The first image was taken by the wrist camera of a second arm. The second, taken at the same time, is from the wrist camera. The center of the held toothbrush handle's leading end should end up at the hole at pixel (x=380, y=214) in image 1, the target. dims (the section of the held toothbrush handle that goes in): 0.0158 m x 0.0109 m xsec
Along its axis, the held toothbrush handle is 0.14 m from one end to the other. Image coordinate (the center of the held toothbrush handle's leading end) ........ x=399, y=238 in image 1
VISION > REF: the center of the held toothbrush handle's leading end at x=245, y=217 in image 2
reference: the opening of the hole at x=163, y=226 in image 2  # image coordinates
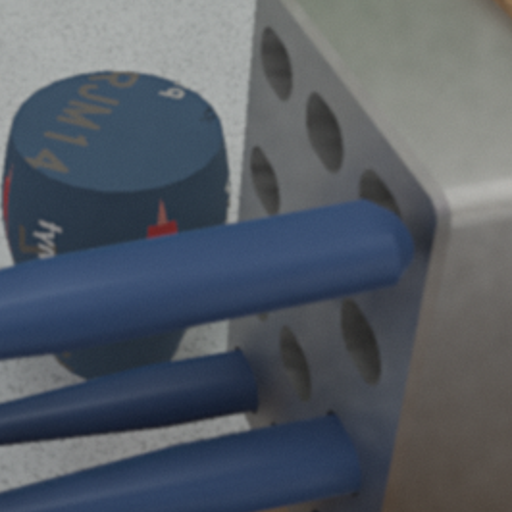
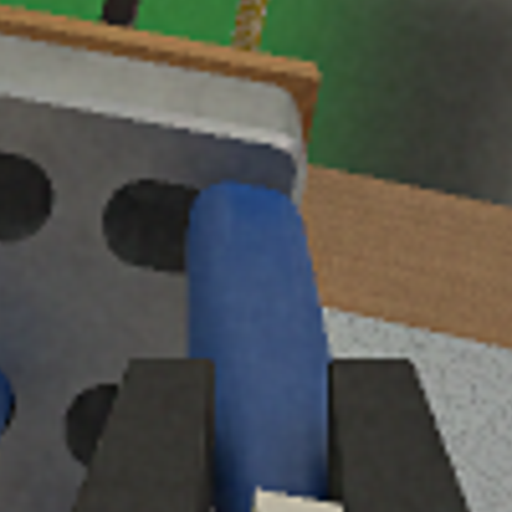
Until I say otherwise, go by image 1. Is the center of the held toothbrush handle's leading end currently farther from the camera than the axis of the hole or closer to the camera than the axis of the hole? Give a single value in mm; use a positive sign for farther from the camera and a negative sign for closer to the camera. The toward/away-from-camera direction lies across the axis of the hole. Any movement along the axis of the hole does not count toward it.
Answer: -11
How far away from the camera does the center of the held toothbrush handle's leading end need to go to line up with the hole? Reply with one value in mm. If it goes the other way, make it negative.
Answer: 11
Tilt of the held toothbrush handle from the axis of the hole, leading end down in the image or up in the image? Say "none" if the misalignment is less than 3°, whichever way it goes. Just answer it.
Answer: none
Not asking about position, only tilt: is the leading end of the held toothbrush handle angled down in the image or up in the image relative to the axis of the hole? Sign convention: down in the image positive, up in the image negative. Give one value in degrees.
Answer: -1.4
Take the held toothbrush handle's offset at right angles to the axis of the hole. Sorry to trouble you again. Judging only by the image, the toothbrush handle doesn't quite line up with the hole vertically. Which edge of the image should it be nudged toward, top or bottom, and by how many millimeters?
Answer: Top, 4 mm
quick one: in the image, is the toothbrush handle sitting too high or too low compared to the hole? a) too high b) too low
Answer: b
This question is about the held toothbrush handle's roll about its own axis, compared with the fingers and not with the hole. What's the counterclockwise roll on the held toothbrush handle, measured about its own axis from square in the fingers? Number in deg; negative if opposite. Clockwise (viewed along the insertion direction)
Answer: -11.3
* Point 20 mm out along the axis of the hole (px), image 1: x=266, y=232
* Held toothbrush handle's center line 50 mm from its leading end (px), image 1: x=93, y=297
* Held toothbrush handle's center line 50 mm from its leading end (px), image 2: x=256, y=339
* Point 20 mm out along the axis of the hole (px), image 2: x=156, y=267
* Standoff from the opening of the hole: 2 mm
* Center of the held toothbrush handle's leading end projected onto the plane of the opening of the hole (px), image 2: x=245, y=213
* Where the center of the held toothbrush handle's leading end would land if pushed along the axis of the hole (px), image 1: x=412, y=236
